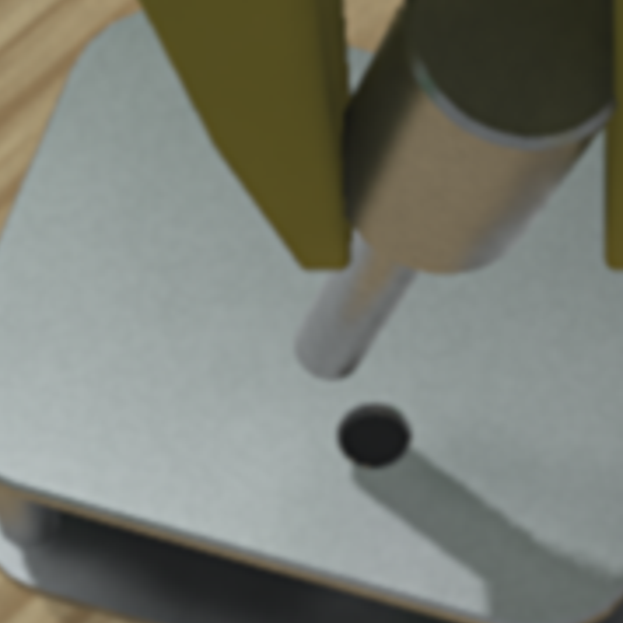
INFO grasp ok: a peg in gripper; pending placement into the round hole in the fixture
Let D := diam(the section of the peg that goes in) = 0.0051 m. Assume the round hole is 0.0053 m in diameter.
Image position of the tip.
[329, 345]
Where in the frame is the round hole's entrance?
[374, 435]
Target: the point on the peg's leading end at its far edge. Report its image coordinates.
[328, 311]
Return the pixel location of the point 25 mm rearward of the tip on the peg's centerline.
[405, 221]
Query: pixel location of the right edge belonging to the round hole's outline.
[410, 433]
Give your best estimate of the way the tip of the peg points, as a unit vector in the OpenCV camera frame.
[-0.25, 0.17, 0.95]
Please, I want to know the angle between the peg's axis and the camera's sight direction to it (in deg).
21 degrees
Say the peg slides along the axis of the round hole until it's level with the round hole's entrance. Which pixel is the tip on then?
[336, 431]
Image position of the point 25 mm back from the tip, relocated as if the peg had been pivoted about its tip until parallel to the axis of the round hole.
[312, 144]
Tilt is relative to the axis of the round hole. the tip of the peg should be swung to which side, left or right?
right
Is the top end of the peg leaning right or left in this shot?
Right.
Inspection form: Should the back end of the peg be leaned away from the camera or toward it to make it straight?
The back end should be leaned 13° away from the camera.
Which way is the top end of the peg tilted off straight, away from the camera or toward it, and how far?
Toward the camera, 13 degrees
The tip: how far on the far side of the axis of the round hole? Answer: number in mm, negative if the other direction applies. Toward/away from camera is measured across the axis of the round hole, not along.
0.5
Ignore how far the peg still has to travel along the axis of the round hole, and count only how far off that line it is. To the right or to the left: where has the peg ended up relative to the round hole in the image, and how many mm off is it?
To the left, 2.8 mm
